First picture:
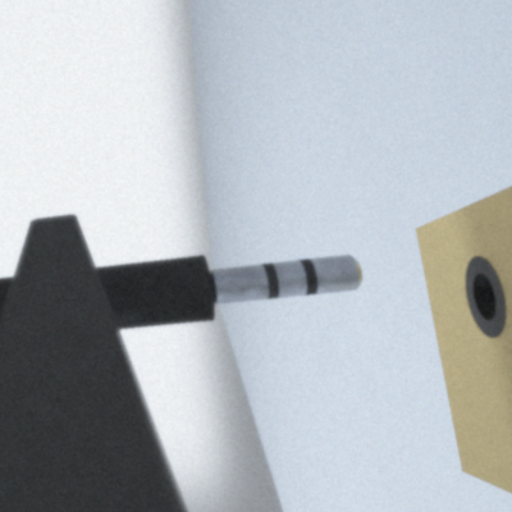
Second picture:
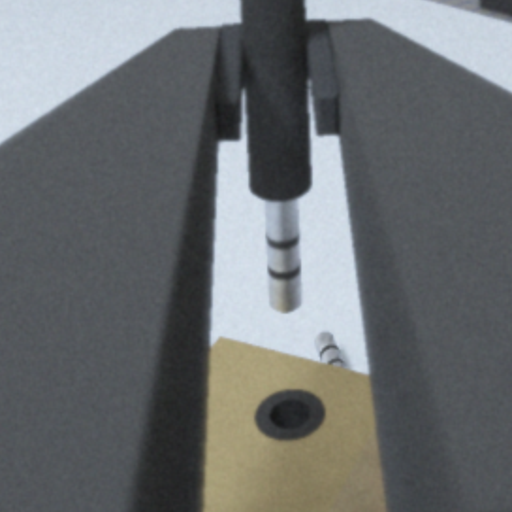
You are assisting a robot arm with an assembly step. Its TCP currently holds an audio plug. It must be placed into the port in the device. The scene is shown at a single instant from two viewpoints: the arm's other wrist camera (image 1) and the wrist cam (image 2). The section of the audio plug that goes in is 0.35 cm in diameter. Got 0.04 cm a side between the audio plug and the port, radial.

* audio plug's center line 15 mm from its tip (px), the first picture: (197, 288)
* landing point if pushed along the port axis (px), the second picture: (292, 391)
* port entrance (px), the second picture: (290, 414)
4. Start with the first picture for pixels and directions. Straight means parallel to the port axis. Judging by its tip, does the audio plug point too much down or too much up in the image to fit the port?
up
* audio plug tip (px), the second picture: (285, 305)
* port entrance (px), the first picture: (484, 296)
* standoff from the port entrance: 10 mm
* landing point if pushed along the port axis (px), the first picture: (471, 263)
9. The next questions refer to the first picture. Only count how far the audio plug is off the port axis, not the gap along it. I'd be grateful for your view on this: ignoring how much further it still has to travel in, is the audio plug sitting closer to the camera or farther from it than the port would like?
farther
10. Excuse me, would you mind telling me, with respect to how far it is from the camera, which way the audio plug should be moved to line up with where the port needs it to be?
Nearer the camera
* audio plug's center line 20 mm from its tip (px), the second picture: (278, 129)
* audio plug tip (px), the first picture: (357, 271)
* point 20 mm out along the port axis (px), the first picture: (251, 310)
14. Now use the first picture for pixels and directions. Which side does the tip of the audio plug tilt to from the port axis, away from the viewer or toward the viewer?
away
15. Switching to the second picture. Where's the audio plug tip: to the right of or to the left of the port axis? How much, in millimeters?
0 mm
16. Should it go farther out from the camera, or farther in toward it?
Farther in toward the camera, 3 mm.
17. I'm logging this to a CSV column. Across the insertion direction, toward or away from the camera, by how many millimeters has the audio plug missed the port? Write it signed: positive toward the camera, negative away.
-3
